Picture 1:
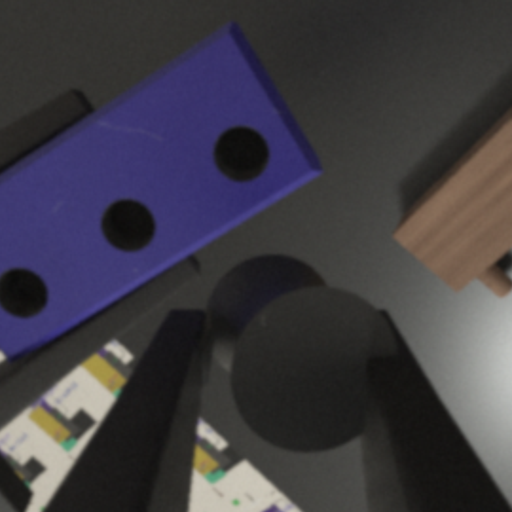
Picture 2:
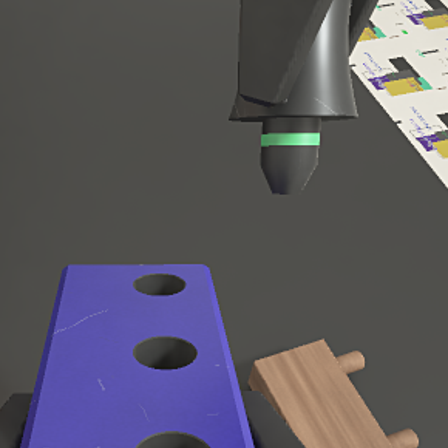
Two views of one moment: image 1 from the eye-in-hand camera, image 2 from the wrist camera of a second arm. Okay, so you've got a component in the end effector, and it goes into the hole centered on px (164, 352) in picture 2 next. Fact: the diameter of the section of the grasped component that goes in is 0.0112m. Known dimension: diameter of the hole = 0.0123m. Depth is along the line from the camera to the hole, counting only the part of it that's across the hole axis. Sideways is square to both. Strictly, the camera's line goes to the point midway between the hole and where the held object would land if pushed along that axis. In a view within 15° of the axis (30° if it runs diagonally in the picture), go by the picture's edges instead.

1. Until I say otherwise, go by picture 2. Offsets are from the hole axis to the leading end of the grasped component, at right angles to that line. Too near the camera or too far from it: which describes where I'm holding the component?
Too far from it.
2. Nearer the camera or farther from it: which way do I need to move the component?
Nearer the camera.
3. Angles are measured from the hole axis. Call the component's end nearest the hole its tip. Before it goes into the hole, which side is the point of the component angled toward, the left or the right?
It's angled toward the right.
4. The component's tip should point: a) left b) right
a
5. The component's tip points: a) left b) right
b
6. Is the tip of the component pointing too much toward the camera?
Yes
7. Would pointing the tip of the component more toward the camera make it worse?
Yes
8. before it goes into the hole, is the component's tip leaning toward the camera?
yes
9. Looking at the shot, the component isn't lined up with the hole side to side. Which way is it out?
Right
